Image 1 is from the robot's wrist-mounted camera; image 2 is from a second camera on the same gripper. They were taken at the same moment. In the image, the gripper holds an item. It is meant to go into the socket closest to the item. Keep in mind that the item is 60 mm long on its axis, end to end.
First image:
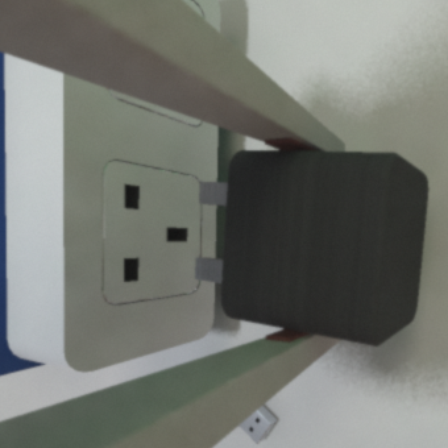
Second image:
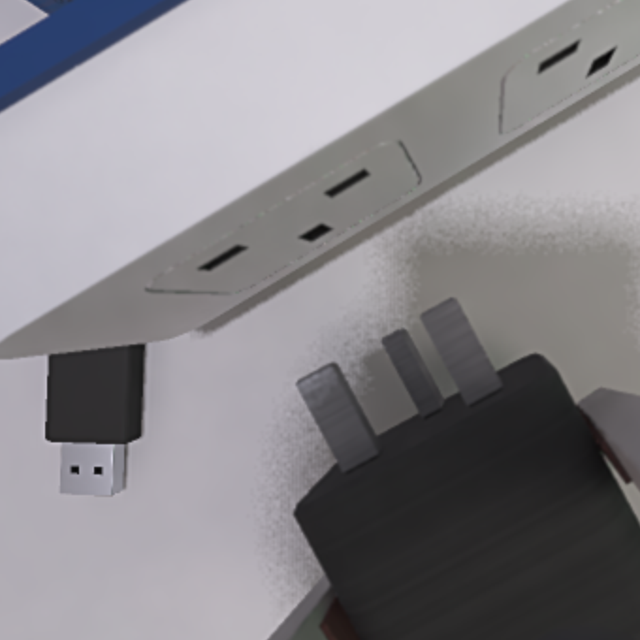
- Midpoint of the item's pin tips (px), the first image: (223, 231)
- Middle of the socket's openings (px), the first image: (158, 234)
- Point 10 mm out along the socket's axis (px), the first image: (182, 235)
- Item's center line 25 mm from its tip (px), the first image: (292, 238)
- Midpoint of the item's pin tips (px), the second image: (386, 335)
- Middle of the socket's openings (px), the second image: (303, 228)
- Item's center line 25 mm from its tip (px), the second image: (454, 461)
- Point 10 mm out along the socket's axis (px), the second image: (334, 279)
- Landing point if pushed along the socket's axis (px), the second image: (320, 225)
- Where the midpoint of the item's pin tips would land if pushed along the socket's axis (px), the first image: (170, 229)
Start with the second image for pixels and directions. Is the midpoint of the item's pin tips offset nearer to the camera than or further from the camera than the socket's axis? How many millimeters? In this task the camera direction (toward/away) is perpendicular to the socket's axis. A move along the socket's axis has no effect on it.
4 mm further
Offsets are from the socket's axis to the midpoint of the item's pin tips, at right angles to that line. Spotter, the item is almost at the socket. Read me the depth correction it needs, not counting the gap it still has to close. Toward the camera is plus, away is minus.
+4 mm
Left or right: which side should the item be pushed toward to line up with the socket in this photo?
left
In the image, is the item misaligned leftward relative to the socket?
No
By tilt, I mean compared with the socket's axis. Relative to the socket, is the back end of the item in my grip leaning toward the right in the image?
No
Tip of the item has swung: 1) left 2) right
2
